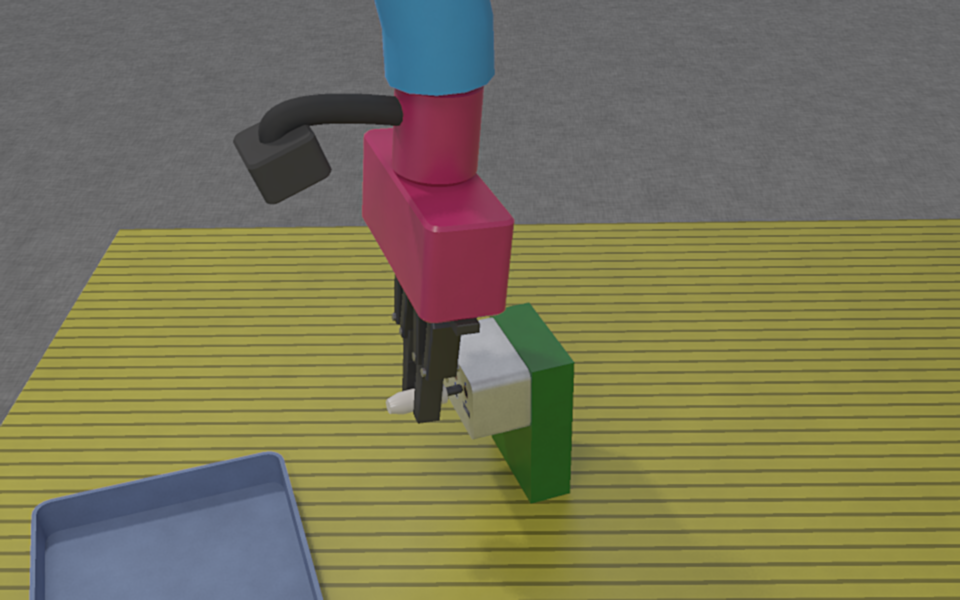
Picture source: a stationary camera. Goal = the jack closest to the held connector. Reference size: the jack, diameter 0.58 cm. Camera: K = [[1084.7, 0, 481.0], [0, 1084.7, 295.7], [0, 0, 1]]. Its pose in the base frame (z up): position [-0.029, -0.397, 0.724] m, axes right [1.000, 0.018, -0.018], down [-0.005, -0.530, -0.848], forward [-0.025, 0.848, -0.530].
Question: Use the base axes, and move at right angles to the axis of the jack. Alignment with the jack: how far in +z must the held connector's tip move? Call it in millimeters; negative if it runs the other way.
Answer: -2
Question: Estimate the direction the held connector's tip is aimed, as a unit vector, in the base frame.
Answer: [0.90, 0.43, -0.03]
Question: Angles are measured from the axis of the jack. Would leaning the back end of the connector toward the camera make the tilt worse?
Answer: Yes
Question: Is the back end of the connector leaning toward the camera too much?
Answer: Yes
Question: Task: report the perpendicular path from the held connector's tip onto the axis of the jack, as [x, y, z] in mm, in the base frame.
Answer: [0.5, -1.3, -2.2]
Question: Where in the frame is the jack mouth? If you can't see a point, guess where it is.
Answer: (465, 391)
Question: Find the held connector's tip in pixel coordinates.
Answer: (461, 388)
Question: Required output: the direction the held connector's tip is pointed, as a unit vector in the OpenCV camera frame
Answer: [0.91, -0.21, 0.36]
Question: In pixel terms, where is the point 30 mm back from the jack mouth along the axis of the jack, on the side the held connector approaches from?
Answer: (415, 403)
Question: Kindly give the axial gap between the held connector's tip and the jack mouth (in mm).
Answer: 2 mm
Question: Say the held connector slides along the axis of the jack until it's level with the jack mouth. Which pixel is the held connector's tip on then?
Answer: (464, 387)
